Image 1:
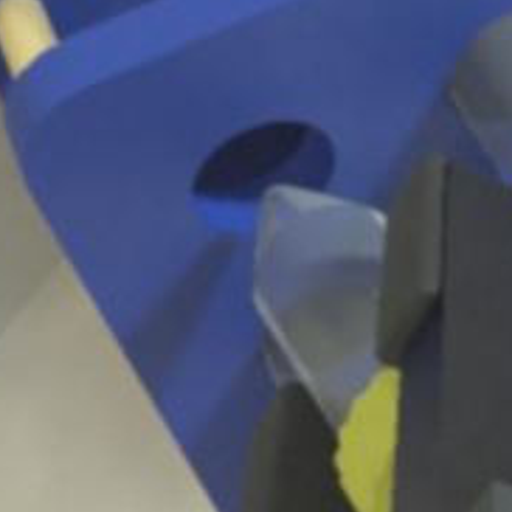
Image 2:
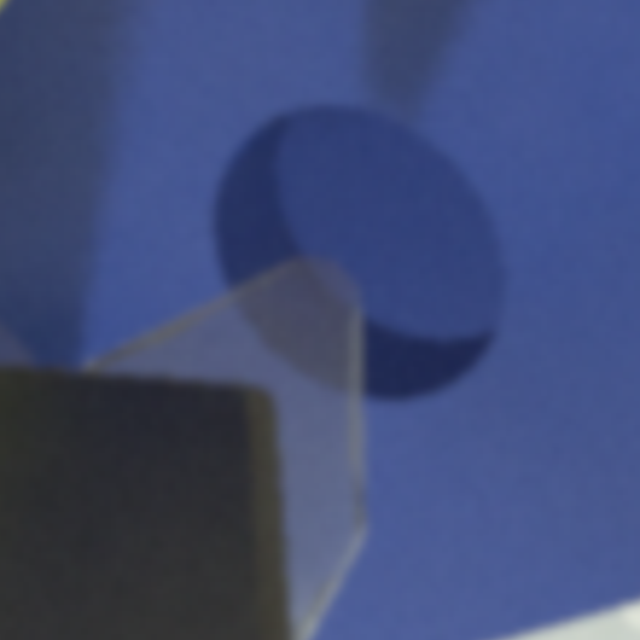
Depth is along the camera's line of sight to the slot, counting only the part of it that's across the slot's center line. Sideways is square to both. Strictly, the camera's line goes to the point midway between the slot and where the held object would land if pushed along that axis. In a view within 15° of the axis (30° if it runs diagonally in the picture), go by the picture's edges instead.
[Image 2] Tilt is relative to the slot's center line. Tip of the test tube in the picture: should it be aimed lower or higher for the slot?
lower

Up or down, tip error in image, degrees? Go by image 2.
Up 11°

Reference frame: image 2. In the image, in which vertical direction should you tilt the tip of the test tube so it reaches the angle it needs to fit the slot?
Down

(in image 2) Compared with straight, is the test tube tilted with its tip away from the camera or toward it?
It's tilted with its tip toward the camera.

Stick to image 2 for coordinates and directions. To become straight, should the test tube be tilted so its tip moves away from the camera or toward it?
It should be tilted so its tip moves away from the camera.

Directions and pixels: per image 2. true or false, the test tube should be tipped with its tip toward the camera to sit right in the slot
false
